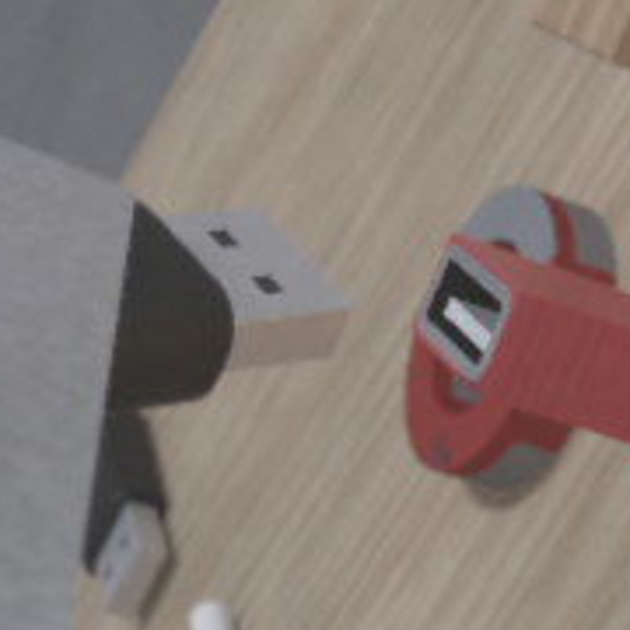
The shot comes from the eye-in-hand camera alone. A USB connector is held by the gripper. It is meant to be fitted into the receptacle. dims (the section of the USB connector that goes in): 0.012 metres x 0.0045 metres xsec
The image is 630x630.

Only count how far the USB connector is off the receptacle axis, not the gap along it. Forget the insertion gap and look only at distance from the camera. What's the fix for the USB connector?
Move it away from the camera.

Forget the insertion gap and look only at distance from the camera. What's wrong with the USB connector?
Too close to the camera.

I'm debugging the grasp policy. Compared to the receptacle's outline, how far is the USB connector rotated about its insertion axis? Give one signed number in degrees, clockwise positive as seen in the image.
17°

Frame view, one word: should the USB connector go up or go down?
up

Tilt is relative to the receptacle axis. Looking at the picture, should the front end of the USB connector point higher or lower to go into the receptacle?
lower

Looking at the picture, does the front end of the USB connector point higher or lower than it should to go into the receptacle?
higher

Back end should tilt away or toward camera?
away

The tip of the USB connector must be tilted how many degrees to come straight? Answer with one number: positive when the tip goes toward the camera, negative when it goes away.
+25°
